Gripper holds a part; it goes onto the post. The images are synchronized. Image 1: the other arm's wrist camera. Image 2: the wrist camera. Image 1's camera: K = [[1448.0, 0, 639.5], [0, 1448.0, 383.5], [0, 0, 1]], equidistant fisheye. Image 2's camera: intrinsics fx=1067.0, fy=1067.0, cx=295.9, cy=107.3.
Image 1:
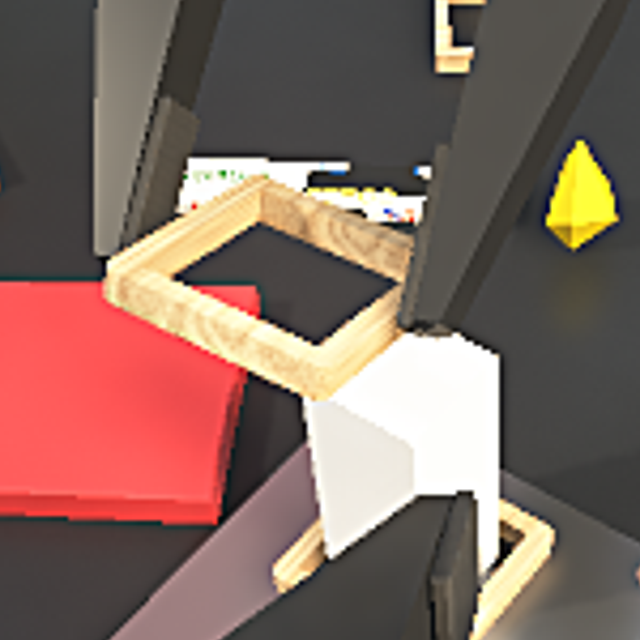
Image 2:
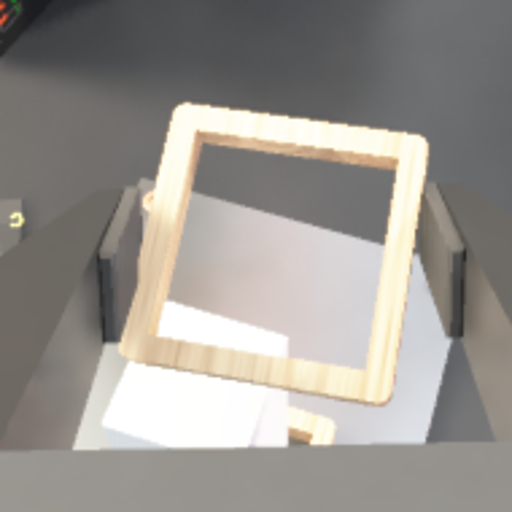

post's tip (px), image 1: (398, 368)
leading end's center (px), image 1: (283, 295)
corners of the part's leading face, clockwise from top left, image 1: (99, 299), (252, 204), (457, 291), (322, 406)
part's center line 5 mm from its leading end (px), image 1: (287, 264)
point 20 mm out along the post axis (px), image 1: (392, 271)
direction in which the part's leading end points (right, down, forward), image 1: [-0.23, 0.81, 0.54]
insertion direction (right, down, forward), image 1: [-0.07, 0.67, 0.74]
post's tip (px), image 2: (196, 379)
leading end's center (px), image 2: (280, 253)
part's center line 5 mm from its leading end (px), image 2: (276, 244)
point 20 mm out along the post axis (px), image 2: (185, 319)
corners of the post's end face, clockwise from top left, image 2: (157, 298), (286, 337), (239, 469), (102, 424)
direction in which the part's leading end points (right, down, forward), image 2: [0.10, 0.37, 0.92]
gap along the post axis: 20.8 mm
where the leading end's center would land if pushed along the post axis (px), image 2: (281, 321)
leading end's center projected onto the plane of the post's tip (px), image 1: (298, 395)
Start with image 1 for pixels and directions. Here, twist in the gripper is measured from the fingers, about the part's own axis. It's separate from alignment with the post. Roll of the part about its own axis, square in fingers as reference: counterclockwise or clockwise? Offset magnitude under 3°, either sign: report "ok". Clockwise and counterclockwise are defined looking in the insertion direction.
clockwise
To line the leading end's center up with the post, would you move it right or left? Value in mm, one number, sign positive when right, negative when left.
15.5
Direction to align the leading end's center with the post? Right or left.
right
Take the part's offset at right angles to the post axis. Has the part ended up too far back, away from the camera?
No
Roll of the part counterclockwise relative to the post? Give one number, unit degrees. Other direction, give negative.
7
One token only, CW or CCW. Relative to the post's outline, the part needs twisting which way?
CW
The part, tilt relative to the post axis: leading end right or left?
left
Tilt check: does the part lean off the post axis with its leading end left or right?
left
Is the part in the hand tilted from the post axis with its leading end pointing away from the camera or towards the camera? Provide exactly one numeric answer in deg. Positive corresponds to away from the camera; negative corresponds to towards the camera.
-11
